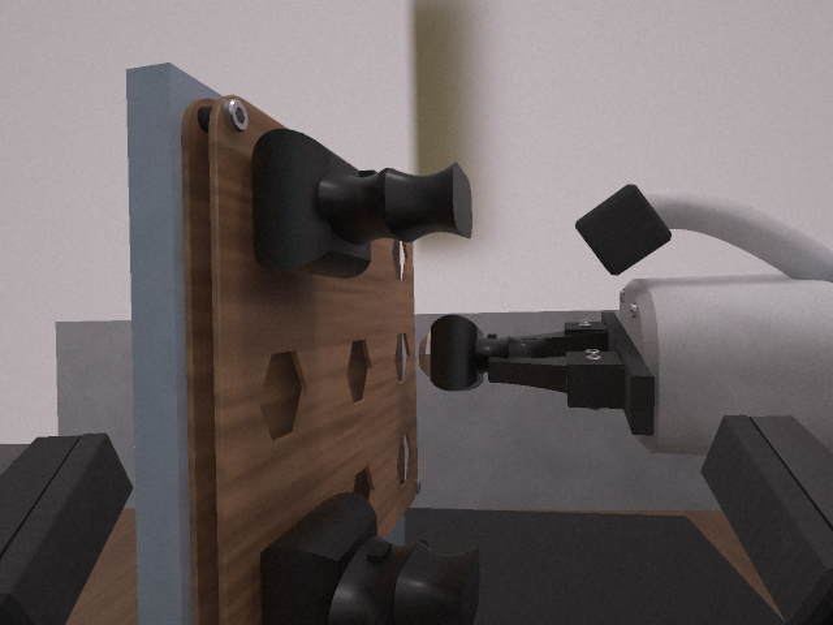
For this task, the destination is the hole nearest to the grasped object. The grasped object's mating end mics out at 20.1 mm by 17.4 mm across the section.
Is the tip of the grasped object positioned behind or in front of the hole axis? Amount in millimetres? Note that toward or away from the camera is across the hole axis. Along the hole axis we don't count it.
in front, 2 mm
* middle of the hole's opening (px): [402, 357]
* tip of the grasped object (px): [421, 355]
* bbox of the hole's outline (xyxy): [394, 333, 409, 383]
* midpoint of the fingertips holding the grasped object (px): [494, 357]
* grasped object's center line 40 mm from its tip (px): [521, 355]
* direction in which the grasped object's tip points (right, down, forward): [-0.98, 0.02, 0.22]
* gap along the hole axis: 8 mm
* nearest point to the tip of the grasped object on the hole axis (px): [422, 357]
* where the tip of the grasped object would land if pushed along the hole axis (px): [401, 355]
